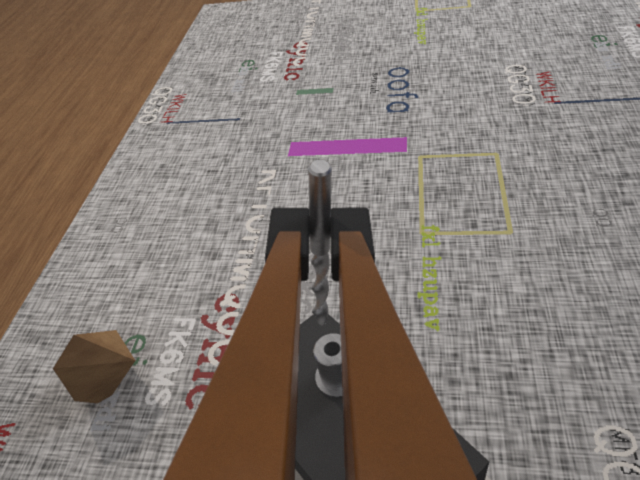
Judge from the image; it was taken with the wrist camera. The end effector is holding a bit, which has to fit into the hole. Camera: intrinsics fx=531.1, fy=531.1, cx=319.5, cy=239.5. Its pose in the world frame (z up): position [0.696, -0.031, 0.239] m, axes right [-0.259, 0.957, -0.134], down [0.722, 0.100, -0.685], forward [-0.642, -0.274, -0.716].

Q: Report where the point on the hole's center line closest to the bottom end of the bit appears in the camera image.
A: (326, 325)

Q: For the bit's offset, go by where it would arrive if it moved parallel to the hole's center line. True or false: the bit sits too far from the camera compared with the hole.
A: True

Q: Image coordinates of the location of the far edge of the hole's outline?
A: (330, 341)

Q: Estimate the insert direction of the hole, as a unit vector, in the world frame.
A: [0.00, 0.00, -1.00]

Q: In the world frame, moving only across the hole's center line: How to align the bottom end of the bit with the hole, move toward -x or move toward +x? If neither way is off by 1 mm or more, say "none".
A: +x

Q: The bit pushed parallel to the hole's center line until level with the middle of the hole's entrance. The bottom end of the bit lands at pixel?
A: (325, 342)

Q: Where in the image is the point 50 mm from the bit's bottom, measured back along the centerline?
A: (320, 229)

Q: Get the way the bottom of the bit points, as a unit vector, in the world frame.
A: [-0.06, -0.15, -0.99]

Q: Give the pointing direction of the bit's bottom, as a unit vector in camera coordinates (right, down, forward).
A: [0.00, 0.62, 0.78]

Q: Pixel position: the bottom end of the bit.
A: (320, 319)

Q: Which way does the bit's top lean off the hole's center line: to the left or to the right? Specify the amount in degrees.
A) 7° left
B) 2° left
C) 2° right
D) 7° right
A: D

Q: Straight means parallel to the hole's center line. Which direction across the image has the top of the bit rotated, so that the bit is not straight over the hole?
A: Right

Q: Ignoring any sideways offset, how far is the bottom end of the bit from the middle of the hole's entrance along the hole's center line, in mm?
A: 15 mm

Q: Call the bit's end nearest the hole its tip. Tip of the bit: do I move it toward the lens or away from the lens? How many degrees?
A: Toward the lens, 7°

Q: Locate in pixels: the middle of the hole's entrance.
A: (332, 348)
